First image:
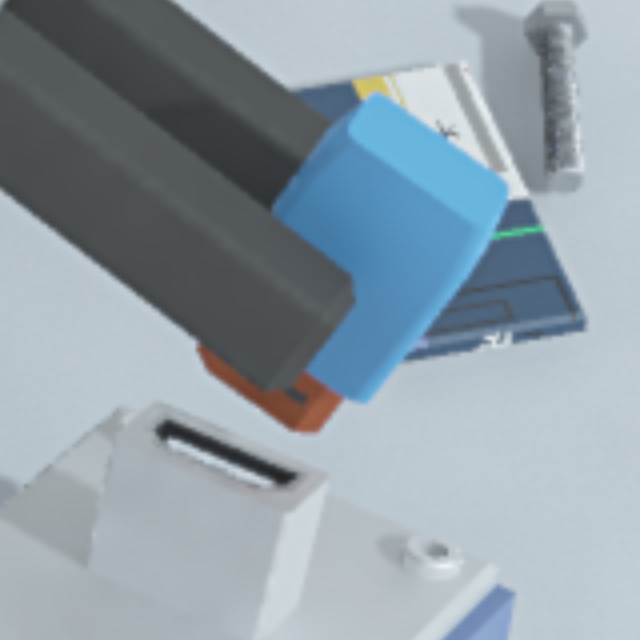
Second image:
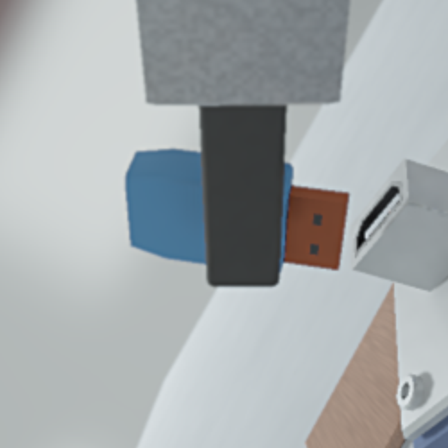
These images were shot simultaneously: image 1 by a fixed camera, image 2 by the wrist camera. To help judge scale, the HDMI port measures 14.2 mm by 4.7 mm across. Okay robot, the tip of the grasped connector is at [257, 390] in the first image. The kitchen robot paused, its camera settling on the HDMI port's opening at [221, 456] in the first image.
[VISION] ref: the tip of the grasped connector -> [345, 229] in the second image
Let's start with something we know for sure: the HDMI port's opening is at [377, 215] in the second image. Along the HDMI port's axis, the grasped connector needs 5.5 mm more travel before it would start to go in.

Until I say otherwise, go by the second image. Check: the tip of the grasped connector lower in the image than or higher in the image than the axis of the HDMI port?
Lower
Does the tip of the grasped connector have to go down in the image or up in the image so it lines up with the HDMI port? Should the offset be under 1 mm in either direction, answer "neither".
Up
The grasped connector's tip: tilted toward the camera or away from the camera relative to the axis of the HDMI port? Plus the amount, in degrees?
Toward, 21 degrees
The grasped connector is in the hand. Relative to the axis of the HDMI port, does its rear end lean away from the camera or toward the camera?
Away
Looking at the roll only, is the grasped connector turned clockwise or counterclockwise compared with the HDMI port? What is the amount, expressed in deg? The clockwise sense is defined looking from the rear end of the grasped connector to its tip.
Counterclockwise, 8 degrees
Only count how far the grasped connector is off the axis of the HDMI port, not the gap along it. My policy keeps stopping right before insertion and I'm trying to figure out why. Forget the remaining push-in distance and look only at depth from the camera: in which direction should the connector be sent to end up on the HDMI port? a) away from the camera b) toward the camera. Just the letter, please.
a
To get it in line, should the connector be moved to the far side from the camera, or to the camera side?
To the far side from the camera, 2.7 mm.
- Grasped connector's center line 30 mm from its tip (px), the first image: [408, 188]
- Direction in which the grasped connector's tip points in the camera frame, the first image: [-0.38, 0.53, 0.76]
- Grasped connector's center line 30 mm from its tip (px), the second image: [157, 203]
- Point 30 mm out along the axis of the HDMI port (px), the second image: [199, 162]
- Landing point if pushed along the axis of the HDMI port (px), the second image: [377, 238]
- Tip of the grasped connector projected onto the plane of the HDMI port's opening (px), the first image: [245, 439]
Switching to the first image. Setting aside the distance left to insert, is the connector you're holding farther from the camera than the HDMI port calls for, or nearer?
Farther
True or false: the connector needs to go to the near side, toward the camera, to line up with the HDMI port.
True
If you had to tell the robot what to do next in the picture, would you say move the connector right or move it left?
I'd say move it left.
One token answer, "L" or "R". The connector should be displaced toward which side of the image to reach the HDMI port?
L
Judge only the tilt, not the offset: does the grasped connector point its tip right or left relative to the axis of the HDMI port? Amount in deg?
Left, 17 degrees
